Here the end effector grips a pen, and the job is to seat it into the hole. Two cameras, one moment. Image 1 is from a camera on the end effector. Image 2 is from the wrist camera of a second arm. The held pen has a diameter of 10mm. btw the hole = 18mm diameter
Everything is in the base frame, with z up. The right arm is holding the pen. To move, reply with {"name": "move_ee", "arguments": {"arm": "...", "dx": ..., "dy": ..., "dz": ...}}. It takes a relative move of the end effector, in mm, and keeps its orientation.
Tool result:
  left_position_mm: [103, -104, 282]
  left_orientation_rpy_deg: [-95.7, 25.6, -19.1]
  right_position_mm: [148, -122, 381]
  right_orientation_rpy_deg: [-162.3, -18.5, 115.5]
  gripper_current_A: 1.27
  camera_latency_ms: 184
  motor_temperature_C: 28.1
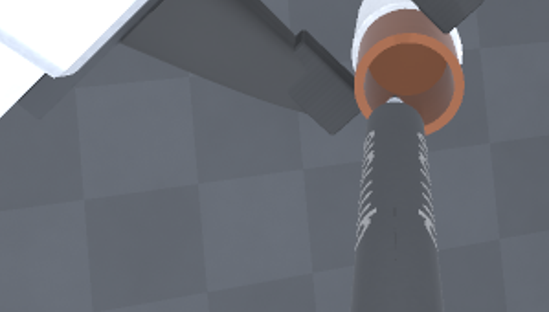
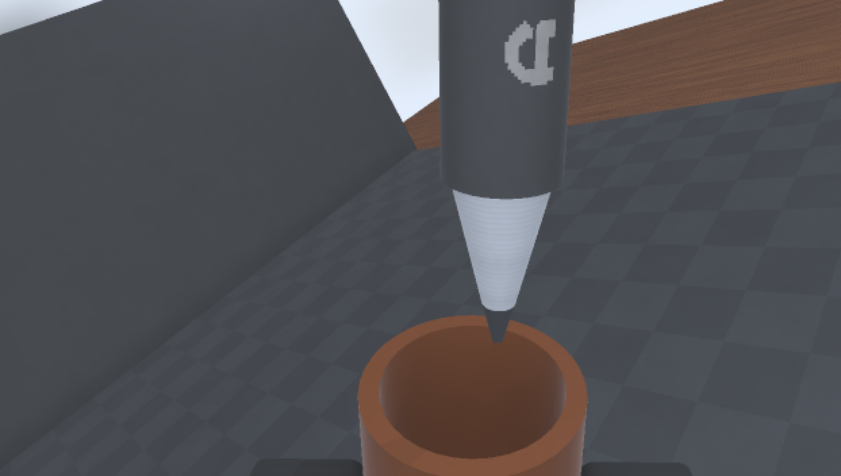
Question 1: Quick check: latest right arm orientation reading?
[-162.3, -18.5, 115.5]

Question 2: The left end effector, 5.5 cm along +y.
{"name": "move_ee", "arguments": {"arm": "left", "dx": 0, "dy": 55, "dz": 0}}
